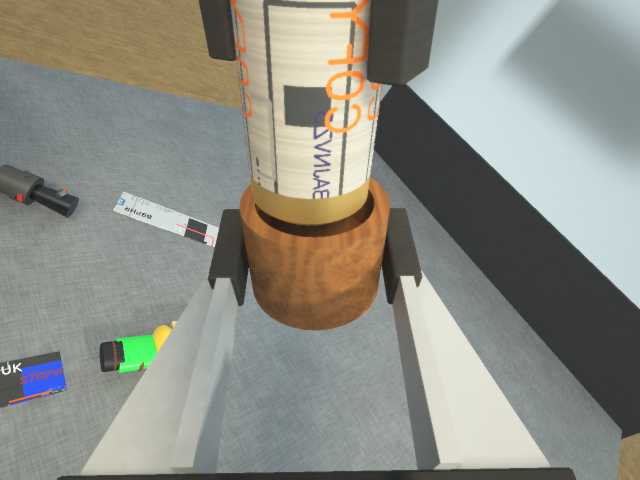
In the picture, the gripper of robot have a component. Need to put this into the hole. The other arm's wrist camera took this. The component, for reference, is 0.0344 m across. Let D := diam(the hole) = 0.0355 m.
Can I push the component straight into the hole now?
Not yet. Move the component 0.0015 m to the right and 0.0020 m nearer to the camera. Then slide it straight in.
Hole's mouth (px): (314, 199)
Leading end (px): (309, 194)
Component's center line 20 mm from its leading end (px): (310, 131)
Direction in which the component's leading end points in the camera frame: [-0.03, 0.76, 0.65]
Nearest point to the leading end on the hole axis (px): (314, 198)
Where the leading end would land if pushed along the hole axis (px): (309, 196)
